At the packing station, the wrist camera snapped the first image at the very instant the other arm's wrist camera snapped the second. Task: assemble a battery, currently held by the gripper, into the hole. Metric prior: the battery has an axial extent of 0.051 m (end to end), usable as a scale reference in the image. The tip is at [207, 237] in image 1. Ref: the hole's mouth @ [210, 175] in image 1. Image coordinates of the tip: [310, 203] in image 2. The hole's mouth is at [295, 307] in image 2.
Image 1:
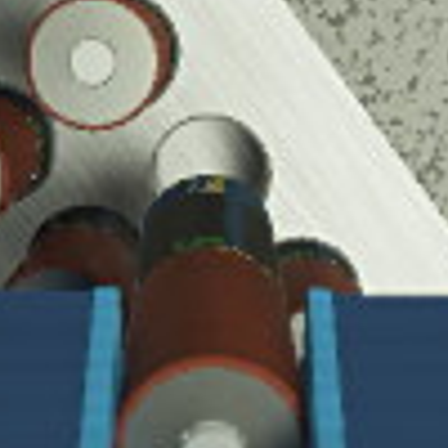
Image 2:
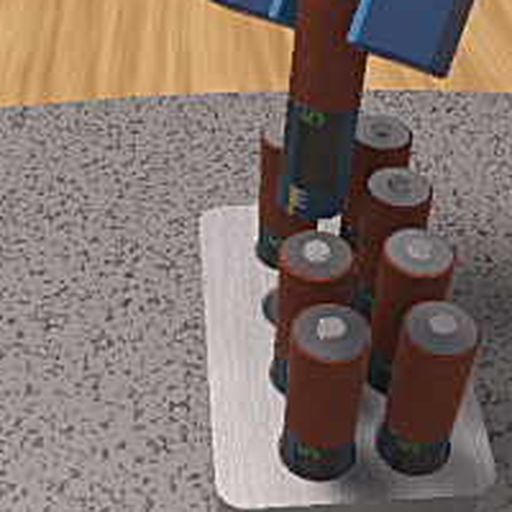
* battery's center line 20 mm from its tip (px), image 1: [209, 302]
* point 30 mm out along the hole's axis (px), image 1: [209, 210]
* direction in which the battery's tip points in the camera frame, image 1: [-0.02, -0.23, 0.97]
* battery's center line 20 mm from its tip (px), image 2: [321, 118]
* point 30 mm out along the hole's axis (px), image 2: [302, 206]
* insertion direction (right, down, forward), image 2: [0.02, 0.59, 0.81]
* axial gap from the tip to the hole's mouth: 28.8 mm
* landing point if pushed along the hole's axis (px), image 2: [303, 299]
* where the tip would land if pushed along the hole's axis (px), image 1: [208, 199]

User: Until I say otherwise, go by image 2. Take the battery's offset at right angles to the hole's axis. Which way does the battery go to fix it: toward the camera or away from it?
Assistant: Toward the camera, 2.7 mm.

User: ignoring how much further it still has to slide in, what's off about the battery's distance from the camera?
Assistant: it's too far

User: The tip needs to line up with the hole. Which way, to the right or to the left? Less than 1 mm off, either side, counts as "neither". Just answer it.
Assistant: left

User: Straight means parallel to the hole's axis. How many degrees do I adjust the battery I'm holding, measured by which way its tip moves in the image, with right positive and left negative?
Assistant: 3.1°

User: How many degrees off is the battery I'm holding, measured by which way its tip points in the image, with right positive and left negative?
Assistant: -3.1°

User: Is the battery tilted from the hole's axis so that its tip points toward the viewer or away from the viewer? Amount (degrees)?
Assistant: 7.4° toward

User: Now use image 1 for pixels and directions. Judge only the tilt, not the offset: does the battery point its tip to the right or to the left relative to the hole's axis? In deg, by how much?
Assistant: 0.5° left
